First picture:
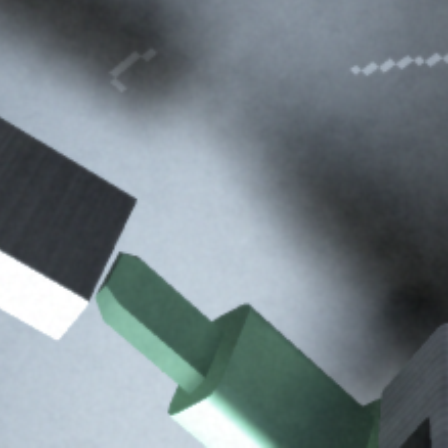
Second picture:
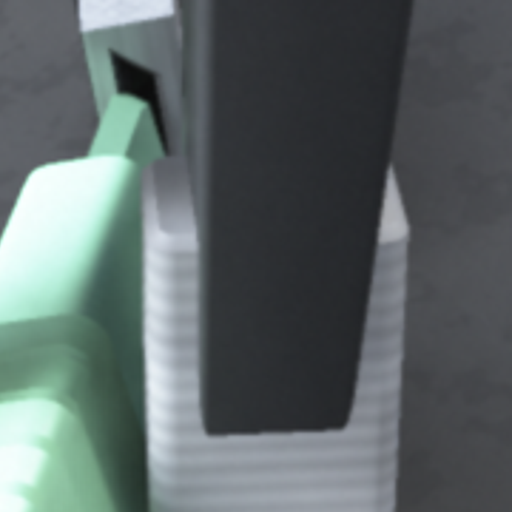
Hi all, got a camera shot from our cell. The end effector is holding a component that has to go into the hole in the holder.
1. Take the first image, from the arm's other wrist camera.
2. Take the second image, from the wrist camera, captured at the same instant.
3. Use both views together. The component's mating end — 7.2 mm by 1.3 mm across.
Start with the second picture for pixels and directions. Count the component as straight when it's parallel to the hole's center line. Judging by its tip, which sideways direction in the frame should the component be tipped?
Left
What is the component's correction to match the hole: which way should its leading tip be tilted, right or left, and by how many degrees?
Left, 14 degrees
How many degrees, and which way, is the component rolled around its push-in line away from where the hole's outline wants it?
7° counterclockwise.
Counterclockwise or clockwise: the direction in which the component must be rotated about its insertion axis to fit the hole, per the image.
clockwise
